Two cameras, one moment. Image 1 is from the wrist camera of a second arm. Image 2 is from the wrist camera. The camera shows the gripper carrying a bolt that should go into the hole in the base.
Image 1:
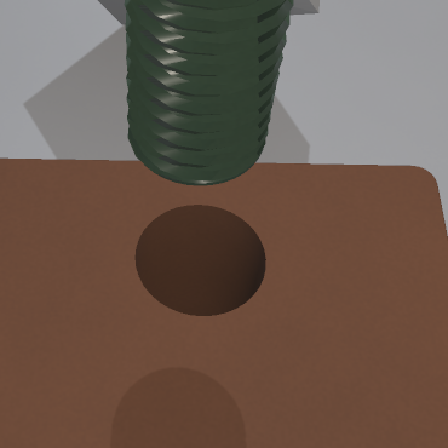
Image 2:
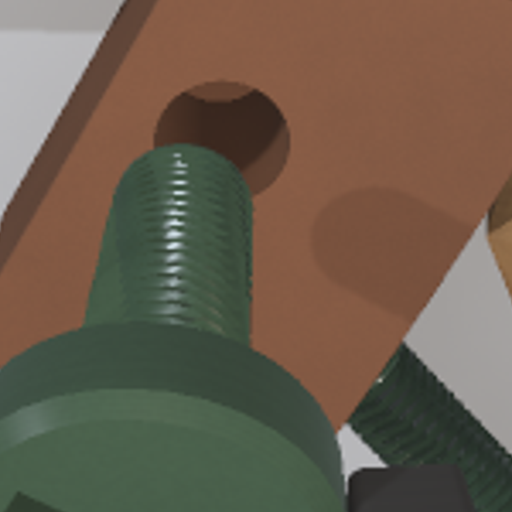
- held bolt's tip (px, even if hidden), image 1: (197, 134)
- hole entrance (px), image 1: (200, 258)
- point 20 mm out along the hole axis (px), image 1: (211, 183)
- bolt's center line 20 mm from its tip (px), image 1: (206, 21)
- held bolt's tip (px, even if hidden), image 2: (182, 203)
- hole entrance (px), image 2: (221, 143)
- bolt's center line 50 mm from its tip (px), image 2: (160, 385)
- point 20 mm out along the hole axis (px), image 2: (223, 194)
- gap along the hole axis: 24.3 mm
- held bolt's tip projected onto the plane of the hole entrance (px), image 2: (185, 140)
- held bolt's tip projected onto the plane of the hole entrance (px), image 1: (186, 231)
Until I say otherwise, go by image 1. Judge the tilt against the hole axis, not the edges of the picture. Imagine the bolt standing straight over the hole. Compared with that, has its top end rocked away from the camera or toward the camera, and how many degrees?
Away from the camera, 2 degrees.
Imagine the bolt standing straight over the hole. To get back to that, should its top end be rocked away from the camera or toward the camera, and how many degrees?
Toward the camera, 2 degrees.
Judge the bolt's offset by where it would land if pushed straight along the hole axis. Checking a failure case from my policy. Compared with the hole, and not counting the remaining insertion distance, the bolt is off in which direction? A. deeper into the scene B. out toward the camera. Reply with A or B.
A
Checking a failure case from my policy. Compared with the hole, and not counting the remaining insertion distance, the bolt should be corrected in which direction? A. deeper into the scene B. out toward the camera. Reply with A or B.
B
